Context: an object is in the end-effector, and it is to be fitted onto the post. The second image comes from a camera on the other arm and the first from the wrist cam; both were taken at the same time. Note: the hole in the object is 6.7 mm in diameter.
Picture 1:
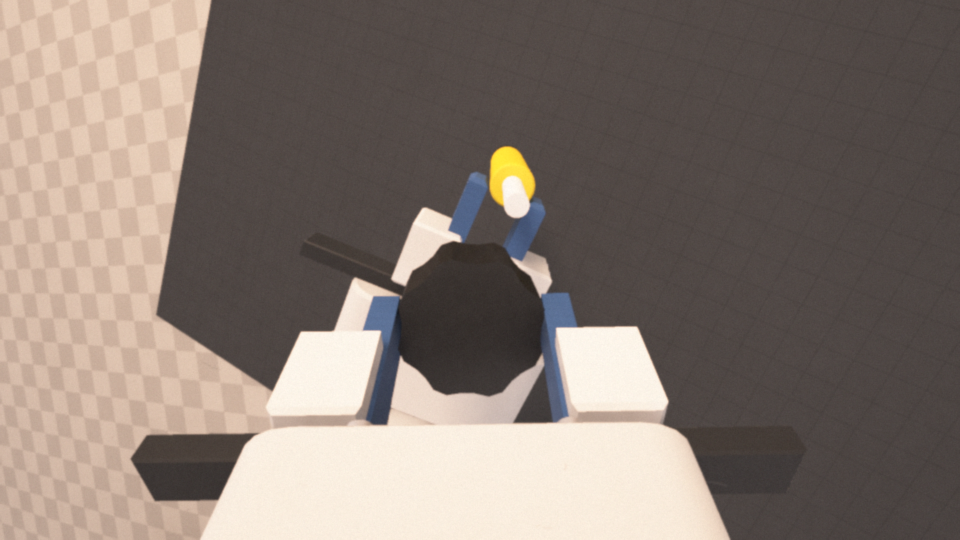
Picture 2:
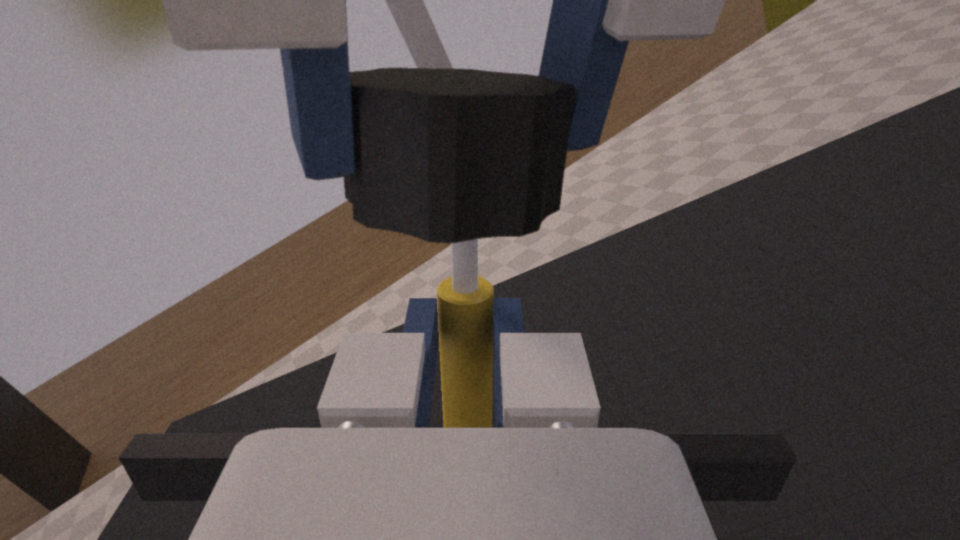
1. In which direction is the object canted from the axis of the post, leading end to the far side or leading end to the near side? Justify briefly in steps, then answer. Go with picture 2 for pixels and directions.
If it were straight, the object would be seen about 68° from end-on
It's seen about 71° from end-on
Its back end leans 71 - 68 = 3° to the far side, so its leading end points to the near side
Answer: near side
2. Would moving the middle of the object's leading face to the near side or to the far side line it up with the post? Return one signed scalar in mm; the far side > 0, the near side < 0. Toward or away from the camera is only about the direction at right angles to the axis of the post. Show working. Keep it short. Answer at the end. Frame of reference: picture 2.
Leading end at (452, 202), post at (462, 159)
Gap along the axis ≈ 1.6 mm
Pushed straight on, it lands at (453, 210)
Its miss has a component of 50.2 px to the near side
Scale that way ≈ 1.74 px/mm
Offset = 50.2 / 1.74 = 28.9 mm
Answer: 28.9
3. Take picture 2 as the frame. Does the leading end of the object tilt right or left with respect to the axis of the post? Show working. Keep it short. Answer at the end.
Leading end at (452, 202)
10 mm back along its center line: (454, 141)
If it were straight, that would be at (451, 142)
The difference has a component of 3.1 px right
At about 6.32 px/mm, that's 3.1 / 6.32 = 0.5 mm
Its back end leans asin(0.5 / 10) = 3° that way, so its leading end points left
Answer: left
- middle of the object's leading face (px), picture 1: (470, 302)
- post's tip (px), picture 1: (516, 205)
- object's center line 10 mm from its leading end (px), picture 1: (470, 316)
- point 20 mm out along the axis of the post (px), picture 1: (520, 222)
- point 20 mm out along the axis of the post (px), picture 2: (460, 61)
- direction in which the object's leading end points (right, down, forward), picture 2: [-0.04, 0.90, 0.44]
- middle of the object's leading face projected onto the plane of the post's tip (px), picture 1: (470, 300)
